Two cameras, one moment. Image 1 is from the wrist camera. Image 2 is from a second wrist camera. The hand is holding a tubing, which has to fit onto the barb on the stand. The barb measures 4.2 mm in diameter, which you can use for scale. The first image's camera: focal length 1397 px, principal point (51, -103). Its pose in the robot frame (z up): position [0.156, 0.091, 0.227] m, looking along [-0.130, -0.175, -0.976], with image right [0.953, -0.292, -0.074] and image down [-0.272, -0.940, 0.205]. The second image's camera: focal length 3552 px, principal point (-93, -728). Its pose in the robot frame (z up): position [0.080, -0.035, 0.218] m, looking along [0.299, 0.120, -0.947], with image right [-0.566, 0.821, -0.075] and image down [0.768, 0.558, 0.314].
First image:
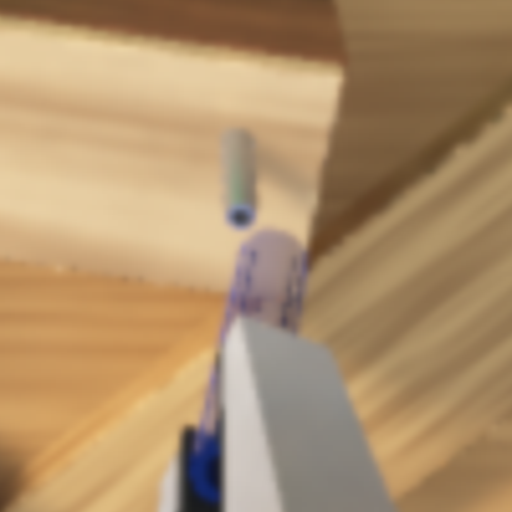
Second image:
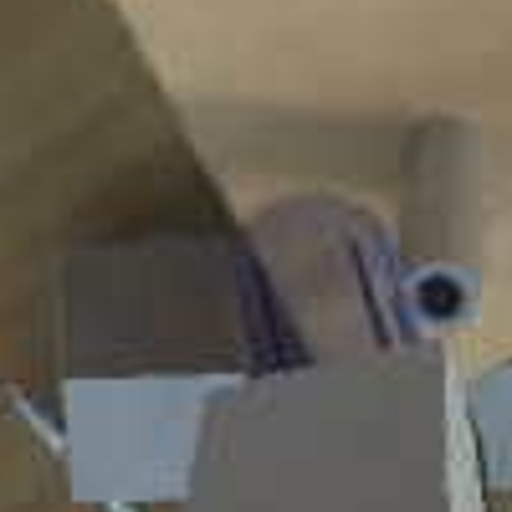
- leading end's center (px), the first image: (273, 257)
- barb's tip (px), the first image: (240, 217)
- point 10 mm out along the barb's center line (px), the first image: (243, 275)
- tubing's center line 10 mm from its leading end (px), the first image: (264, 309)
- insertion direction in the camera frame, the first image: [0.10, -0.38, 0.92]
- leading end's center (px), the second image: (309, 270)
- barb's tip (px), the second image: (439, 297)
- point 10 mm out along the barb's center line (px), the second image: (433, 406)
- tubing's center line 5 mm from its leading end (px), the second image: (323, 321)
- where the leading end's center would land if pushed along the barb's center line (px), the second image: (310, 261)
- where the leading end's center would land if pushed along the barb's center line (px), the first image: (273, 252)
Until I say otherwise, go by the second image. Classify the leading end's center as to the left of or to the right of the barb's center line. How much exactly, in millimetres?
5.6 mm left
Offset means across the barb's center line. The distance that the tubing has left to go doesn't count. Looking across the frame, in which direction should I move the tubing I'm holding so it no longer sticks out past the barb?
To the right.
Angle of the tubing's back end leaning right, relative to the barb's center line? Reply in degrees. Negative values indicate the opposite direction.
10
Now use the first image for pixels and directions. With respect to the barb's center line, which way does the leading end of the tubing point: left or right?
right
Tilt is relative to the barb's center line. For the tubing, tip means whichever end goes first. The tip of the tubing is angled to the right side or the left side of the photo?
It is angled to the right side.
